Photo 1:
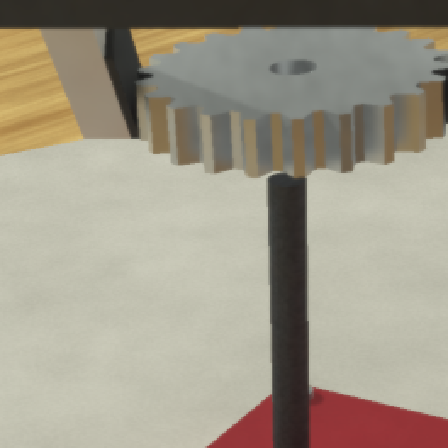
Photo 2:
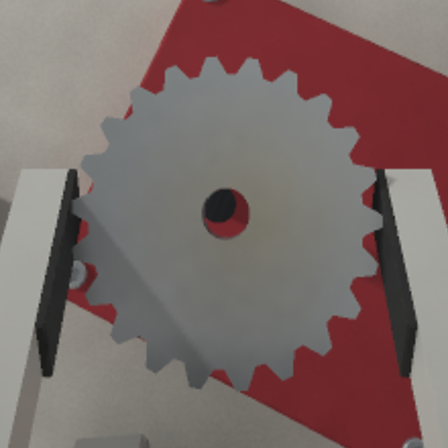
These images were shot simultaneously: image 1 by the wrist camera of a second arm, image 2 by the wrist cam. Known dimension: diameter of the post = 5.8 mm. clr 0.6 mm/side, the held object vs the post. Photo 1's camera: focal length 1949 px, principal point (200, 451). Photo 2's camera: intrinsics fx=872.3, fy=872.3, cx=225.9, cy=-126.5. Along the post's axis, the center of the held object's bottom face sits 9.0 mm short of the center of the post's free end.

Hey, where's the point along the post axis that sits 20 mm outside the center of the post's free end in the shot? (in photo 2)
(217, 206)

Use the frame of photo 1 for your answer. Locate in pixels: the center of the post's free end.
(286, 179)

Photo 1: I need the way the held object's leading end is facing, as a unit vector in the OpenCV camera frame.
[0.06, 0.88, 0.47]

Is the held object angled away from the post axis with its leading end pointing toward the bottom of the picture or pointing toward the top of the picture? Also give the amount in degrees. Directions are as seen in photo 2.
0°

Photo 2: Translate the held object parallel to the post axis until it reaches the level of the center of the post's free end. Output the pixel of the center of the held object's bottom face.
(227, 211)

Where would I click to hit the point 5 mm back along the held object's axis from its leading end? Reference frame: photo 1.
(294, 88)

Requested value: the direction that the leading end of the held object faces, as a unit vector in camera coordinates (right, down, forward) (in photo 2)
[0.03, 0.35, 0.94]

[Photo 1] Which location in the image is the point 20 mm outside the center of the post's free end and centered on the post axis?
(284, 44)

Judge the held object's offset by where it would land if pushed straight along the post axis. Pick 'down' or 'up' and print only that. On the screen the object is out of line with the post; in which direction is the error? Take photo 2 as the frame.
down

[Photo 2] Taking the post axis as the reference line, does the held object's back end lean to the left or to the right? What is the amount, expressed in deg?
Left, 2°

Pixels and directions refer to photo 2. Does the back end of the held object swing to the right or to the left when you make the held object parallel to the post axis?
Right

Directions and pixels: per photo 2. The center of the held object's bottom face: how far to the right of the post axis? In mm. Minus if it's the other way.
1.4

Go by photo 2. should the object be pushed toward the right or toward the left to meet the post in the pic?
toward the left

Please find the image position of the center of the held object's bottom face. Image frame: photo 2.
(227, 212)

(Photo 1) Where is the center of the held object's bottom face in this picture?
(295, 122)

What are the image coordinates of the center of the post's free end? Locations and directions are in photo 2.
(218, 204)

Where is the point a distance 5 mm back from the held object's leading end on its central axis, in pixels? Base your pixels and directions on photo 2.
(226, 213)

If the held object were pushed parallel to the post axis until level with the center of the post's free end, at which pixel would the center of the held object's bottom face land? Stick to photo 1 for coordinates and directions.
(296, 181)
